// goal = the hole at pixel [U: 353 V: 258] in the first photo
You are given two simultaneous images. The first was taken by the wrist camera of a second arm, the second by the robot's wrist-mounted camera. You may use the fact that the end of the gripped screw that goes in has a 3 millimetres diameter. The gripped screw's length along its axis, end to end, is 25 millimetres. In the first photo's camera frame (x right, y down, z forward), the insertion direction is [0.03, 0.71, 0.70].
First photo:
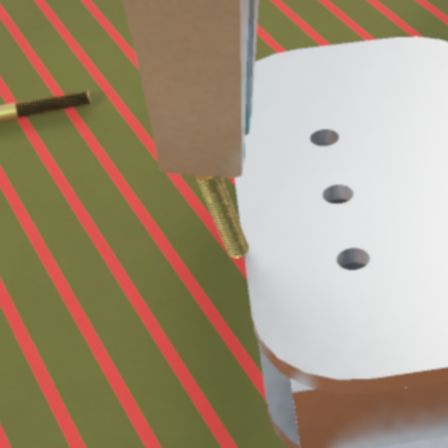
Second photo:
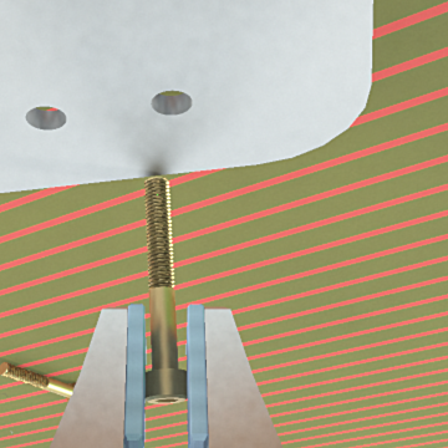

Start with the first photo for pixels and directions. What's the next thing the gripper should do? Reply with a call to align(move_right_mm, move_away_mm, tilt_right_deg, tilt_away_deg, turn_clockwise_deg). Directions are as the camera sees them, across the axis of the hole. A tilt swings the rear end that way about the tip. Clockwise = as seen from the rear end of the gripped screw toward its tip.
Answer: align(14.6, -3.8, 10, 0, 0)
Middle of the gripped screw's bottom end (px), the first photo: [238, 250]
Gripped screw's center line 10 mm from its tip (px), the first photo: [215, 192]
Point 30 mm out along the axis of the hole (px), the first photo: [339, 54]
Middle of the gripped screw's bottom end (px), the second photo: [156, 181]
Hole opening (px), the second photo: [171, 103]
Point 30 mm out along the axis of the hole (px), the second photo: [180, 383]
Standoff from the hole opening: 0 mm
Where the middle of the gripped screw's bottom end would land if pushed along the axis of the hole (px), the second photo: [156, 178]
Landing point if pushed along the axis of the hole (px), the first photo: [239, 252]
